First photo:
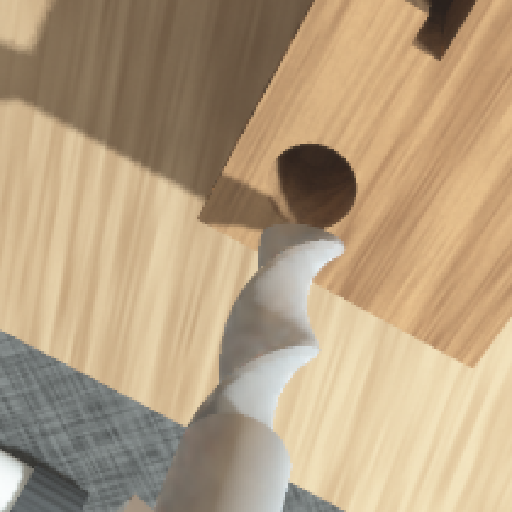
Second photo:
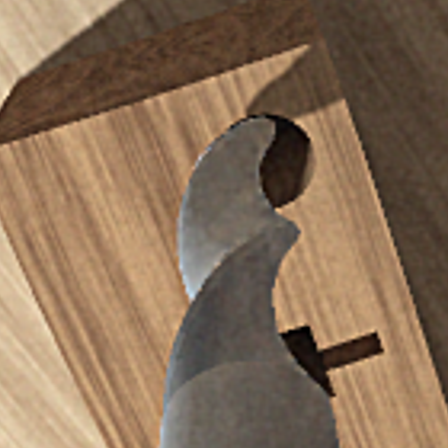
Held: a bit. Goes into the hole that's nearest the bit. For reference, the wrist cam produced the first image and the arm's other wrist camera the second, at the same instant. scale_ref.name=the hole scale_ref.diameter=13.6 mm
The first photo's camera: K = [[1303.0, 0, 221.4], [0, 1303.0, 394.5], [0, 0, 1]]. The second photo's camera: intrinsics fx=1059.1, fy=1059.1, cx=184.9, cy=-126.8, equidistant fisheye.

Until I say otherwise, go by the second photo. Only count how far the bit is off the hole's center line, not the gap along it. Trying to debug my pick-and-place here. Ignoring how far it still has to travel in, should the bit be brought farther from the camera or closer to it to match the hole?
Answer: Farther
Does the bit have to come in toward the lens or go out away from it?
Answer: out
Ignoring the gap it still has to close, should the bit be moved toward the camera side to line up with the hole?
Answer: No
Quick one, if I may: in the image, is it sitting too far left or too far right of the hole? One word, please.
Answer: left
